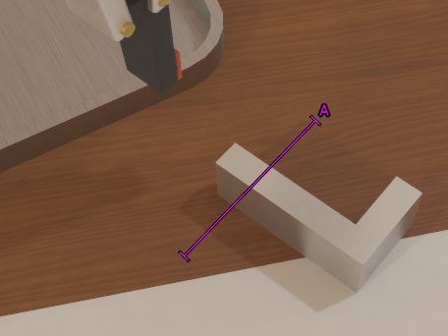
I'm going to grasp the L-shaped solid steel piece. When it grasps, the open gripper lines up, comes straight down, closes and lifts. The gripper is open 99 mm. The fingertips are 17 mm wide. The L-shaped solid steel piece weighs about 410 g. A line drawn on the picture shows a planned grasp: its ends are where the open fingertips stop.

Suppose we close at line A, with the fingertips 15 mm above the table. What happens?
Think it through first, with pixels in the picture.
Open fingertips: [184, 256] and [315, 120]
Way in: clear.
The fingers overlap it by 15 mm from their tips.
Width at the pads: 13 mm
Once gripped, the pads press on it head-on.
Weight: about 410 g
Center of mass: [320, 219], 37 mm horizontally from the middle of where it's gripped
The pads can hold that.
Answer: It's held firmly, and lifts cleanly.
